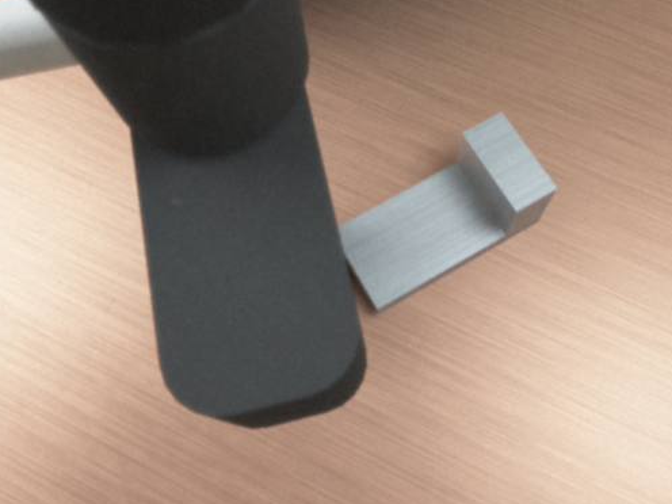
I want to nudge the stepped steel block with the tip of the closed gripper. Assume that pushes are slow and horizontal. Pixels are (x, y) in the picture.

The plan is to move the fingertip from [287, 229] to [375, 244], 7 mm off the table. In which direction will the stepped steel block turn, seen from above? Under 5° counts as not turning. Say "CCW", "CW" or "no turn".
CCW
